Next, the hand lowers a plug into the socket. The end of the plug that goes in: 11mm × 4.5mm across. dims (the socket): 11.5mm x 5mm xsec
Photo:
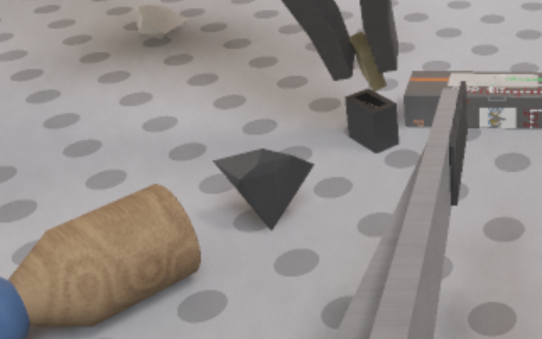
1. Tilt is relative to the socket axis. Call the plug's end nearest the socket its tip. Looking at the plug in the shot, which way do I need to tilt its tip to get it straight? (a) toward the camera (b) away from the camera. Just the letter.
a
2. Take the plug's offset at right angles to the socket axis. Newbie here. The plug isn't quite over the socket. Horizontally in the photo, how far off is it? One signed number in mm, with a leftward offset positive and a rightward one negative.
-2 mm
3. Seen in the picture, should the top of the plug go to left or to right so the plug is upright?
right
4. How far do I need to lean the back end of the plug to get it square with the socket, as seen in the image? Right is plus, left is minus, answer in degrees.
12°
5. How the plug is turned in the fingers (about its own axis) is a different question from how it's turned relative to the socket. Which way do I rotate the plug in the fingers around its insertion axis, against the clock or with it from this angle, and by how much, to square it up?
With the clock, 25°
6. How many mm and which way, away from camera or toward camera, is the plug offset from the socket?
3 mm toward the camera.
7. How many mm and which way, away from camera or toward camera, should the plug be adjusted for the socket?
3 mm away from the camera.
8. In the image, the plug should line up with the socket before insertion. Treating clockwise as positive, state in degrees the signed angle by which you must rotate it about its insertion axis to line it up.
-17°
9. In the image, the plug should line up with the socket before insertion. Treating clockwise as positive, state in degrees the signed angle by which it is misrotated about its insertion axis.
+17°
